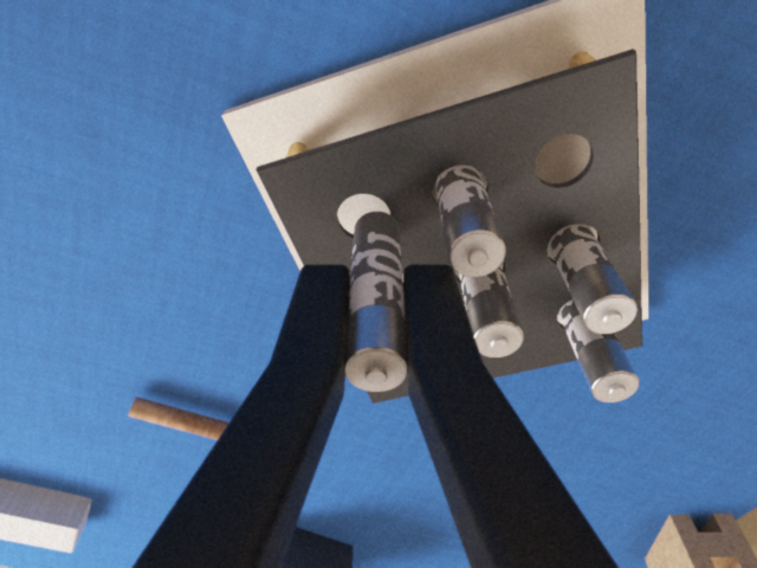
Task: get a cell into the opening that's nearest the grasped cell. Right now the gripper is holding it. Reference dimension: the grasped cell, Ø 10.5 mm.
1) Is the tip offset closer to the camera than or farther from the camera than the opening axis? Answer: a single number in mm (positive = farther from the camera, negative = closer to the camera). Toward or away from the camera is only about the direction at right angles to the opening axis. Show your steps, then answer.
Tip at (376, 230), opening at (363, 218)
Gap along the axis ≈ 2.3 mm
Pushed straight in, it lands at (376, 225)
Its miss has a component of 6.5 px farther from the camera
Scale that way ≈ 3.73 px/mm
Offset = 6.5 / 3.73 = 1.7 mm
So: 1.7
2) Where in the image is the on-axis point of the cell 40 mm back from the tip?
(376, 354)
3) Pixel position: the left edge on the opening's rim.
(337, 217)
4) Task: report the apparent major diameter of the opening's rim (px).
54 px
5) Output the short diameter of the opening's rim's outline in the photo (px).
46 px
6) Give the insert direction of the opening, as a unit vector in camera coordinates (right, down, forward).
[0.00, -0.61, 0.79]
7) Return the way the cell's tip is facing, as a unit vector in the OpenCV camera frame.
[0.00, -0.61, 0.79]
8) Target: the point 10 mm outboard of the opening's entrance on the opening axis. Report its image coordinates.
(362, 241)
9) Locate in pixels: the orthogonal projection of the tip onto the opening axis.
(363, 223)
